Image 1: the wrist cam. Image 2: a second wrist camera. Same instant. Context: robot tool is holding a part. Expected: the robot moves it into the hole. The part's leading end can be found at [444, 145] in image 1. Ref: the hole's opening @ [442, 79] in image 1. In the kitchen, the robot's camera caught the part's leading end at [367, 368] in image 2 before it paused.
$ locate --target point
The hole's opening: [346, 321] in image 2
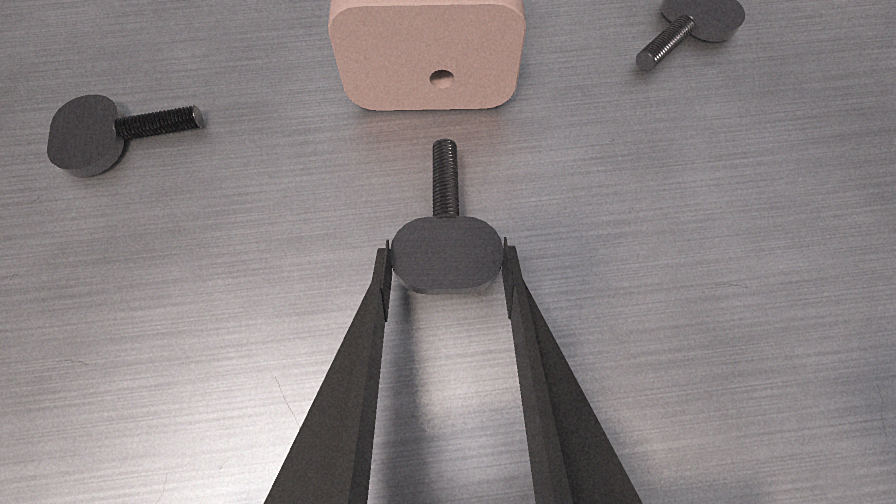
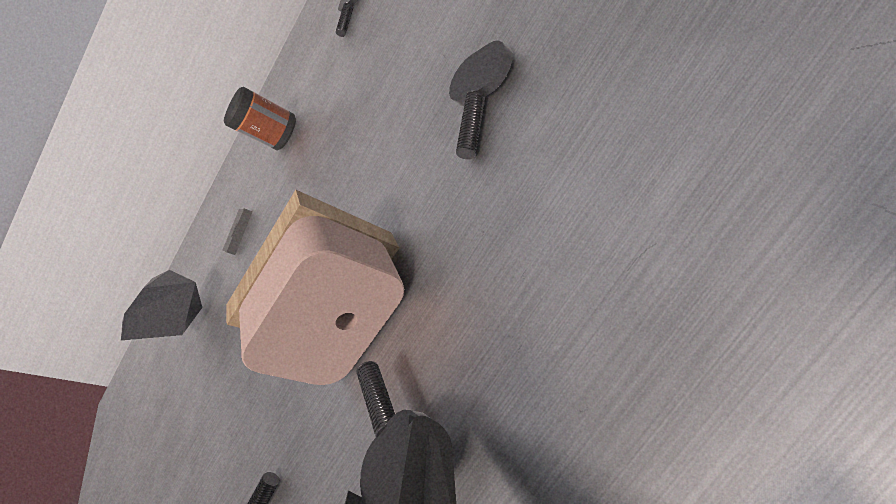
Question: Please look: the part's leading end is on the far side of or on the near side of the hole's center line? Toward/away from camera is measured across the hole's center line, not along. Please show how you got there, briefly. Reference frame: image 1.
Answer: Image 1: tip at [444, 145], hole at [442, 79]
Image 2: tip at [367, 368], hole at [346, 321]
Let g be the gap along the axis, d the offset away from image 1's camera, and s the offset to the right in image 1
s ≈ 0.5 mm
In image 1 it looks 19.9 mm out along the axis: 0.73 g + 0.69 d = 19.9
In image 2 it looks 2.0 mm across the axis (right is positive): 0.72 d + 0.69 s = 2.0
Solving: g = 25.1 mm, d = 2.3 mm
So: far side
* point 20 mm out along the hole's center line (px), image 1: [442, 127]
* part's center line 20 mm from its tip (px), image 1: [445, 200]
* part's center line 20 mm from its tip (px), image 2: [382, 414]
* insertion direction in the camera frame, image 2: [-0.35, -0.53, 0.77]
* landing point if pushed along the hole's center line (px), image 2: [352, 322]
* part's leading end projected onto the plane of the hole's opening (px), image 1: [443, 83]
